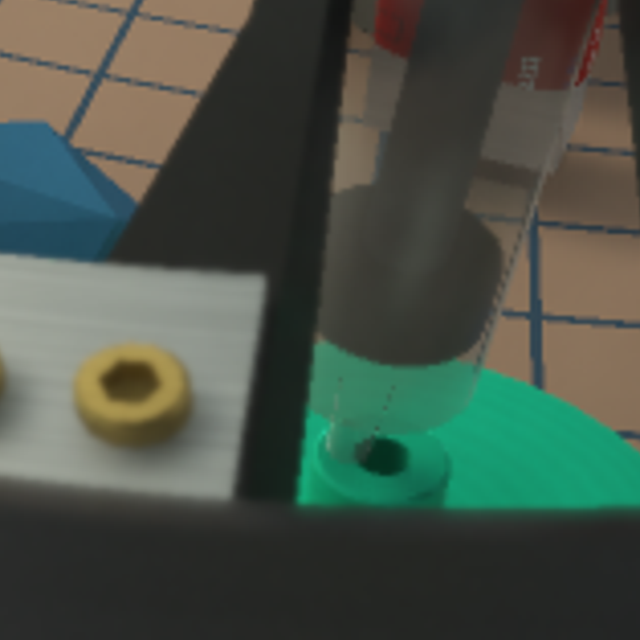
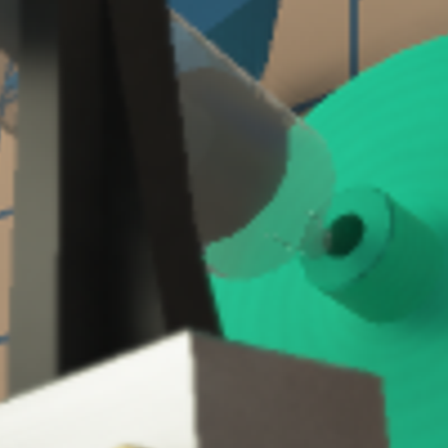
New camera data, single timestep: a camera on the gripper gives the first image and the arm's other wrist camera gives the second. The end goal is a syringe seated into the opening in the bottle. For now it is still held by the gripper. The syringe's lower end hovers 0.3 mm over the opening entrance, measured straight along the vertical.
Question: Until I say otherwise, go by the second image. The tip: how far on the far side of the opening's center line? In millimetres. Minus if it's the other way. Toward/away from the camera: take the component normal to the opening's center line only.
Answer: 2.0
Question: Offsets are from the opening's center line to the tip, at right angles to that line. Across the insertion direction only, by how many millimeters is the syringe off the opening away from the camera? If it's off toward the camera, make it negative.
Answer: +2.0 mm
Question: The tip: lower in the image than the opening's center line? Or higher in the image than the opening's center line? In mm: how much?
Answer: Lower, 2.1 mm
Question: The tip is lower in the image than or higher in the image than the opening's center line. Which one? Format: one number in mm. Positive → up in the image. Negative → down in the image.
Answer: -2.1
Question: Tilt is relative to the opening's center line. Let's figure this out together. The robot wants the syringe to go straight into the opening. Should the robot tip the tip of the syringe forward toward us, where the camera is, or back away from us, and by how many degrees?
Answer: Forward toward us, 6 degrees.
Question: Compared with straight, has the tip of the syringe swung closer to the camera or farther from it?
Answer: farther
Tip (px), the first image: (347, 449)
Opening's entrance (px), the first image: (382, 456)
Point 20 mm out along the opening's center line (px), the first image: (410, 274)
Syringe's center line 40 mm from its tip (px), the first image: (454, 72)
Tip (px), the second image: (316, 243)
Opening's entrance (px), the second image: (343, 235)
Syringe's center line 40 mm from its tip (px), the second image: (72, 56)
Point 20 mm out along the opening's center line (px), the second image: (217, 143)
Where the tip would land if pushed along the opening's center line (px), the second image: (318, 244)
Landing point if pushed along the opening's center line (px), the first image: (346, 452)
